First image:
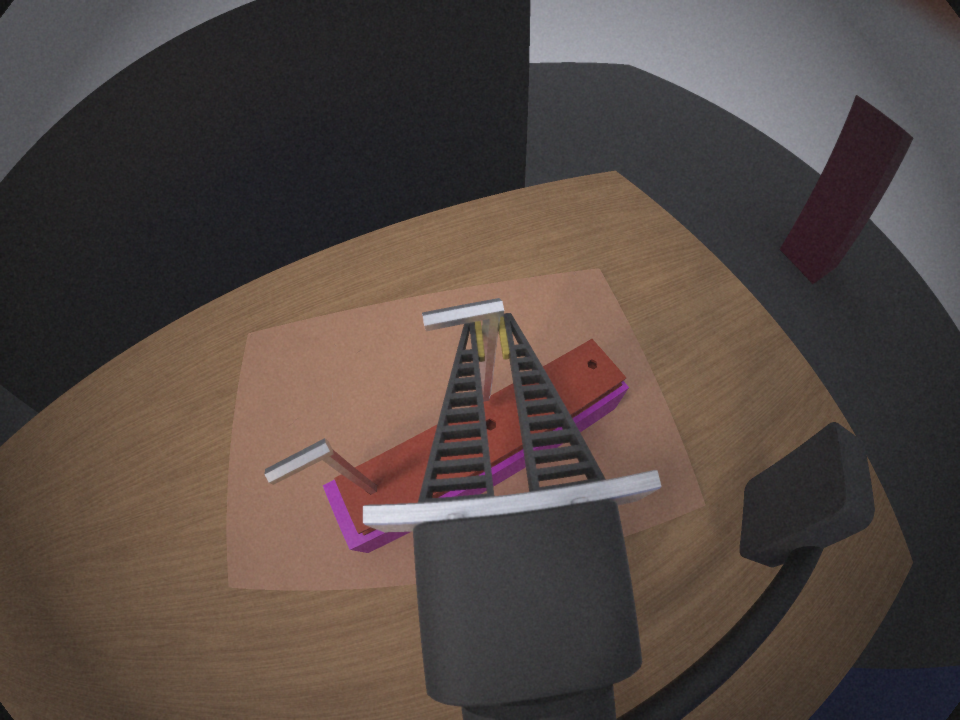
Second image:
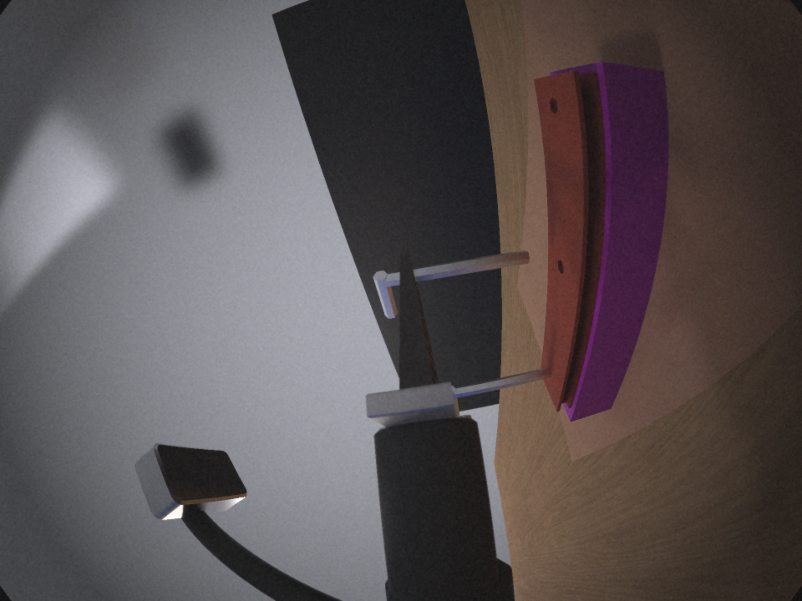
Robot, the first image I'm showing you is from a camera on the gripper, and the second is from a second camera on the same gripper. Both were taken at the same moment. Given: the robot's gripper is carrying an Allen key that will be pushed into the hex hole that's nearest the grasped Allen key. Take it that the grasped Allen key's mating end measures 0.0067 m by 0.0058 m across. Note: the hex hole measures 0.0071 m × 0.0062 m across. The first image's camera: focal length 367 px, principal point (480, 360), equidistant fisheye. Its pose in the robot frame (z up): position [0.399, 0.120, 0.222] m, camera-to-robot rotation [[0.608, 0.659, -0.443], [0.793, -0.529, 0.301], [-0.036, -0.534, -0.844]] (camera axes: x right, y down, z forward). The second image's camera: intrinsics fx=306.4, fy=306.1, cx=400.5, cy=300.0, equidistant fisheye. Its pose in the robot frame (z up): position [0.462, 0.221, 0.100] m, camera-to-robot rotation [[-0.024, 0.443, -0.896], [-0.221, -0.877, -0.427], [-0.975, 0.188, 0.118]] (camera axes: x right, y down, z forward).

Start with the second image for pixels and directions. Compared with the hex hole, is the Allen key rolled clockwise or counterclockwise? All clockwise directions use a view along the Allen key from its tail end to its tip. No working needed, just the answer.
Clockwise

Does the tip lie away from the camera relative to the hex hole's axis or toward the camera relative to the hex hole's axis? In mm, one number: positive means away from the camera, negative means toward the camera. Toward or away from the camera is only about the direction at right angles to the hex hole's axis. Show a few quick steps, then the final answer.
The second image: tip at (527, 256), hex hole at (560, 266)
The first image: tip at (484, 396), hex hole at (490, 424)
Let g be the gap along the axis, d the offset away from the second image's camera, and s the offset downward in the second image
s ≈ -7.5 mm
In the second image it looks 14.9 mm out along the axis: 0.92 g + 0.4 d + 0.01 s = 14.9
In the first image it looks -2.5 mm across the axis (right is positive): -0.87 d - 0.5 s = -2.5
Solving: g = 13.2 mm, d = 7.2 mm
Answer: 7.2

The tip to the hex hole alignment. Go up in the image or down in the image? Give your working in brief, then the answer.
Tip at (527, 256), hex hole at (560, 266)
Gap along the axis ≈ 13.2 mm
Pushed straight in, it lands at (552, 252)
Its miss has a component of 16.0 px up in the image
Scale that way ≈ 2.13 px/mm
Offset = 16.0 / 2.13 = 7.5 mm
Answer: Down

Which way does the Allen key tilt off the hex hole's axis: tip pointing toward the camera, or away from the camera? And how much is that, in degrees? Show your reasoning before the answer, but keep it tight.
If it were straight, the Allen key would be seen about 72° from end-on
It's seen about 69° from end-on
Its tail end leans 72 - 69 = 3° toward the camera, so its tip points away from the camera
Answer: Away, 3°

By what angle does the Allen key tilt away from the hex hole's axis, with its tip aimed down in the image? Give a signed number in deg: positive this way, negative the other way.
1
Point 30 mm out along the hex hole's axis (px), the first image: (489, 399)
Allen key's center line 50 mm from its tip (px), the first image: (489, 340)
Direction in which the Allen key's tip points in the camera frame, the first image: [-0.03, 0.53, 0.85]
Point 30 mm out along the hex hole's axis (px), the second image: (500, 278)
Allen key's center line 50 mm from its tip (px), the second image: (424, 273)
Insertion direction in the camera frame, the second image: [0.98, -0.19, -0.12]
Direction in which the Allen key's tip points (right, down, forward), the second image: [0.98, -0.17, -0.06]
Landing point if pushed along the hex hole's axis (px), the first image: (485, 407)

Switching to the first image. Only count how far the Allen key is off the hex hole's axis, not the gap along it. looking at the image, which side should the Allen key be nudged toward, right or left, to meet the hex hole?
right
